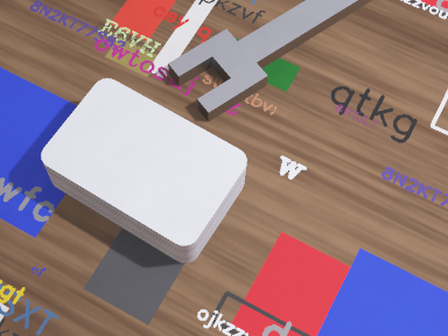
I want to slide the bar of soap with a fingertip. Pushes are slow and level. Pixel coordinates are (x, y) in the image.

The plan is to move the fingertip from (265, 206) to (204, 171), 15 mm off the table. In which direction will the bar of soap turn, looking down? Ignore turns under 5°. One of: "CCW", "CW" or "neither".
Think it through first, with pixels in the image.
In the image, it goes mostly left.
The center of mass is at (145, 169).
The push's line passes above the center of mass.
Pushing left, above the center of mass, turns it counterclockwise.
Answer: CCW
